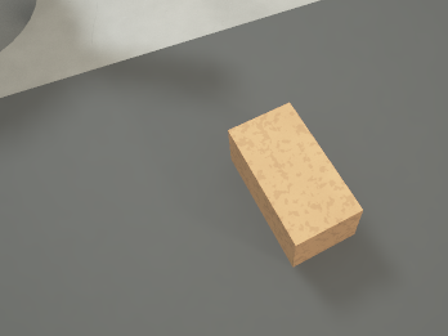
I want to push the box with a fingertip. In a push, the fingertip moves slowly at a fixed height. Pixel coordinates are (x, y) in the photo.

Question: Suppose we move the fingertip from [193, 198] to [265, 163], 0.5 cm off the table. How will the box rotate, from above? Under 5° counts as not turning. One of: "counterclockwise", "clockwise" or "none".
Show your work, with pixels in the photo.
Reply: In the photo, it goes mostly right.
The center of mass is at [291, 182]. Projected to the push's height, it's at [290, 191].
The push's line passes above the center of mass.
Pushing right, above the center of mass, turns it clockwise.
Answer: clockwise
